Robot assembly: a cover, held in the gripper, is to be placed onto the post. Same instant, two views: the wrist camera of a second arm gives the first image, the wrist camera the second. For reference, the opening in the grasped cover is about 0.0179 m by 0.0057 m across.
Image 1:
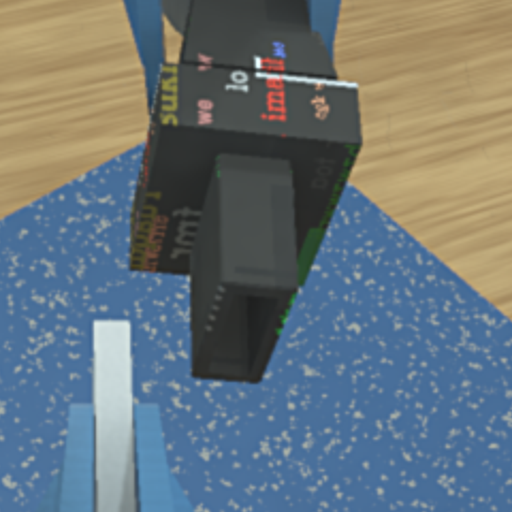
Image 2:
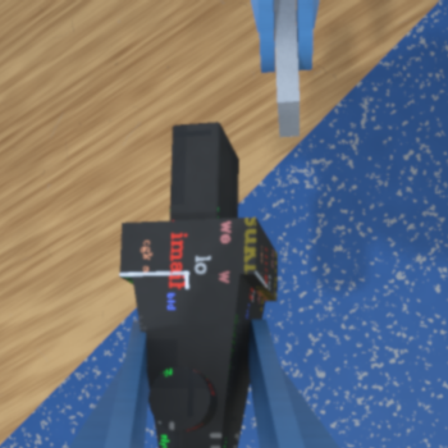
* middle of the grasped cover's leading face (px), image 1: (241, 337)
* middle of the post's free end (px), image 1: (110, 356)
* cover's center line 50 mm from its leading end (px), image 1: (233, 58)
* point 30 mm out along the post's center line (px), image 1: (106, 168)
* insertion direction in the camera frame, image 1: [0.02, 0.89, -0.45]
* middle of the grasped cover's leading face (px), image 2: (207, 142)
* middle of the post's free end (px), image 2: (289, 120)
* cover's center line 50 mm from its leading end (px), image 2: (201, 379)
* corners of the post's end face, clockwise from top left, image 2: (277, 102), (299, 100), (299, 136), (279, 137)
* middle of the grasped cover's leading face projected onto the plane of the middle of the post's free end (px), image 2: (207, 128)
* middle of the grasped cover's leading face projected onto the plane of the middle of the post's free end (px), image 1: (243, 359)

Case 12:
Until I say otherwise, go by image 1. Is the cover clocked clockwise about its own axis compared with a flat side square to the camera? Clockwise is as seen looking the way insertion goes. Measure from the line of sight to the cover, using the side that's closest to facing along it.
no

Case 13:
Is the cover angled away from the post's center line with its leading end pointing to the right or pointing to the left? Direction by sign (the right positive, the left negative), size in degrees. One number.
-2.3

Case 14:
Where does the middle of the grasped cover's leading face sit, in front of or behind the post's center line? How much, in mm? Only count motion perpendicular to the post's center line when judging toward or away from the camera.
behind, 2.5 mm

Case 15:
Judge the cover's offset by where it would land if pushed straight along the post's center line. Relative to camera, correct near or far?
Near

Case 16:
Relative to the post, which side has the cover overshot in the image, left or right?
Right

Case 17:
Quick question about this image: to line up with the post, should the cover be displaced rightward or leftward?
It should be displaced leftward.

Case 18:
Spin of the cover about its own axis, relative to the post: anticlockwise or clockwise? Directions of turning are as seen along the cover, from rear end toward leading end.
anticlockwise

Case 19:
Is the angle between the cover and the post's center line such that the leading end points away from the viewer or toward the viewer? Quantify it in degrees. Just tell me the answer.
toward, 3.2 deg

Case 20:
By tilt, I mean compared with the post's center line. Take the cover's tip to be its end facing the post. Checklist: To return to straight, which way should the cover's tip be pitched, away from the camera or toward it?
The tip should be pitched 3.2° away from the camera.

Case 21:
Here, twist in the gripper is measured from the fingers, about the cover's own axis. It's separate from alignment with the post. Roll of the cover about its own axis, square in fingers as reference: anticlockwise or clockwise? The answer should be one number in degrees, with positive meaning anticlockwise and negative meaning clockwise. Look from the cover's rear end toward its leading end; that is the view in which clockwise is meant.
13.4

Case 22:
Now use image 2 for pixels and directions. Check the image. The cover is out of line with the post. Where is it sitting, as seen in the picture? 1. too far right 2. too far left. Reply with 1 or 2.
2
